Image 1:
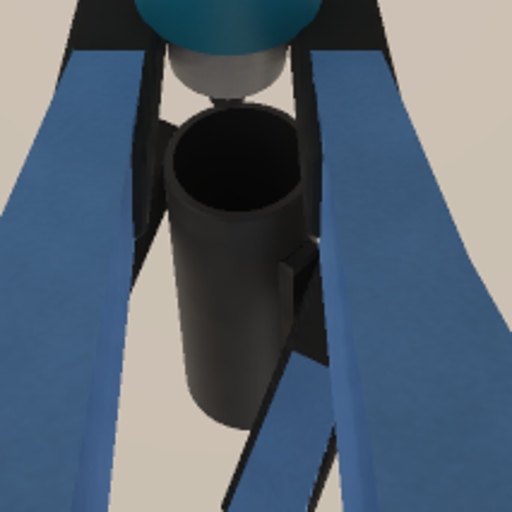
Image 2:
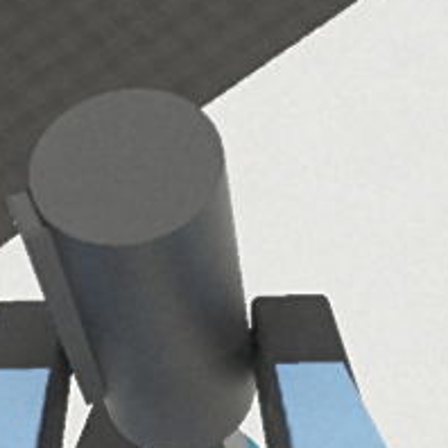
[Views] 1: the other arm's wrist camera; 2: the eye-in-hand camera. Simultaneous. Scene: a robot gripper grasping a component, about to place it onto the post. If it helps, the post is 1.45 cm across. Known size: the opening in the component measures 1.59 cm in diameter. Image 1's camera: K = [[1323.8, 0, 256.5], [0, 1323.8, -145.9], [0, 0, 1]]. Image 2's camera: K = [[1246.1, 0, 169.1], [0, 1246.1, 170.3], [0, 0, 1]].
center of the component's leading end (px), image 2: (180, 385)
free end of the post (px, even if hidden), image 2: (196, 431)
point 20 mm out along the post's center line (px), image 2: (188, 352)
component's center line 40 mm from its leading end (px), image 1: (251, 353)
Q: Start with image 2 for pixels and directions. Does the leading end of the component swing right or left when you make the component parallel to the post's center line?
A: left
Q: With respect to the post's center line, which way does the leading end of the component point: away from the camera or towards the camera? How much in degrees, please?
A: 0°
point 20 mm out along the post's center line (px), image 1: (226, 204)
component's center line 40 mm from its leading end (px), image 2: (131, 184)
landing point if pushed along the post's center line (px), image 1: (241, 94)
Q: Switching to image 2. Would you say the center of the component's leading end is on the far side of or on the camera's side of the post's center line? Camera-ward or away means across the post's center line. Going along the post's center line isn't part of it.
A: far side
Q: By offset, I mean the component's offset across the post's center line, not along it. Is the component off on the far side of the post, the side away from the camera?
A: Yes
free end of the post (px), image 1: (227, 94)
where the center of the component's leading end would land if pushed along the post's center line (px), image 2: (185, 427)
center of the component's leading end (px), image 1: (239, 157)
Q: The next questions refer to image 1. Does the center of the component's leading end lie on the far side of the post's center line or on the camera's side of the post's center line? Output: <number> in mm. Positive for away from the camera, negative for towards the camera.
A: 0.0
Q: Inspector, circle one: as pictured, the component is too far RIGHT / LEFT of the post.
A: Right
